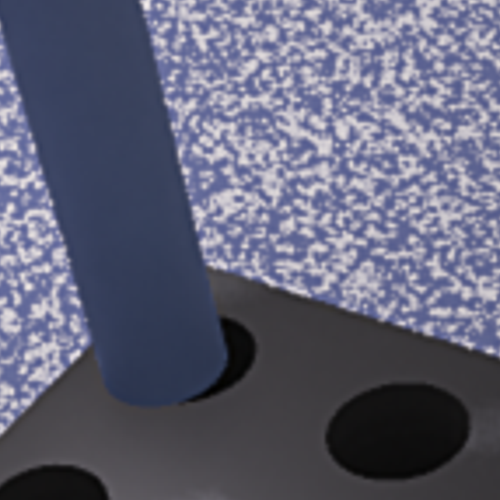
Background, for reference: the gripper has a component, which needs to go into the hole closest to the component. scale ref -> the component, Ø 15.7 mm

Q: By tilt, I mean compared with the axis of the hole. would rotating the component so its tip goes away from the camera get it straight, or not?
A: yes
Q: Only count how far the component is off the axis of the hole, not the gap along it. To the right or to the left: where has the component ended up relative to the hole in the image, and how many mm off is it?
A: To the left, 3.5 mm
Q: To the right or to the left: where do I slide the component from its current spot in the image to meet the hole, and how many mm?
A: To the right, 3.5 mm
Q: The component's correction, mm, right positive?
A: 3.5 mm
